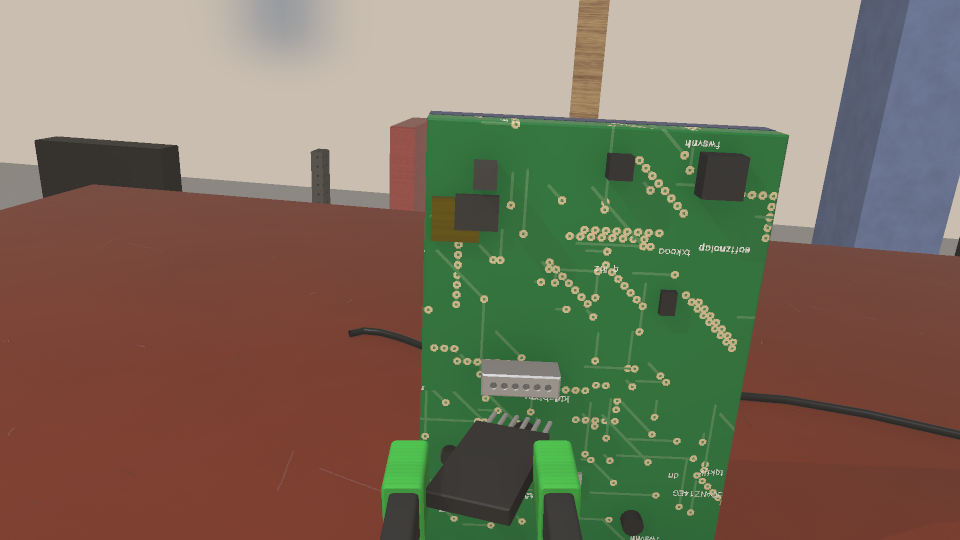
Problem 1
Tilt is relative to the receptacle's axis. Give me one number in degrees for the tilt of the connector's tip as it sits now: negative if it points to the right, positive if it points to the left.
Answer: -20°

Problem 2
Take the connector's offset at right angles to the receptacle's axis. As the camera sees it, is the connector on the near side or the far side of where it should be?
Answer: the far side

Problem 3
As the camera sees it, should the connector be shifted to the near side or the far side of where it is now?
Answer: the near side

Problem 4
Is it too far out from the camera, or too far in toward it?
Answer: Too far out from the camera, 3 mm.

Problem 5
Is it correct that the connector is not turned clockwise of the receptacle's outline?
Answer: Yes

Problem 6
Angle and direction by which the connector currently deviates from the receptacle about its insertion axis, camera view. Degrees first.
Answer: 3° counterclockwise

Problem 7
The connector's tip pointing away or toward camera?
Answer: away

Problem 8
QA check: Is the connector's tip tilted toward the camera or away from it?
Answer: The tip is tilted 3° away from the camera.
